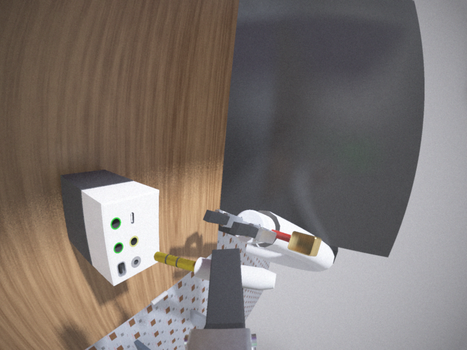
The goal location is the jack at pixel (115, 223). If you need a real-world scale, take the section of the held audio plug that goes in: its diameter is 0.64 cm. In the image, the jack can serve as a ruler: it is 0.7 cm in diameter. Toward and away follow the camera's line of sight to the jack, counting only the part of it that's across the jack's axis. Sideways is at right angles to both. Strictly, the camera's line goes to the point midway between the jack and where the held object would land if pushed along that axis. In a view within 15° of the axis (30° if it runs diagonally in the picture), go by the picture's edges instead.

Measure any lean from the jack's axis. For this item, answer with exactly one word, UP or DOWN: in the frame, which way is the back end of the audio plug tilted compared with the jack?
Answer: UP
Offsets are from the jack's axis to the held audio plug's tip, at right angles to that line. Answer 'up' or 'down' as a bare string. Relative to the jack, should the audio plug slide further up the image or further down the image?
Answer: up
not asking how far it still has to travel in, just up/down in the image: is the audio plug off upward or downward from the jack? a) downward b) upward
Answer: a
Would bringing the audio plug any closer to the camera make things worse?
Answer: No
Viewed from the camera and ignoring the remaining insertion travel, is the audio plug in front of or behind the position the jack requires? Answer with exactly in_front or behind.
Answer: behind
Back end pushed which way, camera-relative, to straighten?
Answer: Toward the camera.
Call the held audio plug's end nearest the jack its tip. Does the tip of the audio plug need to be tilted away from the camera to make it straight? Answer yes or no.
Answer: yes
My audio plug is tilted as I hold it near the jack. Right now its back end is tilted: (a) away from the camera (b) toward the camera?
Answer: a
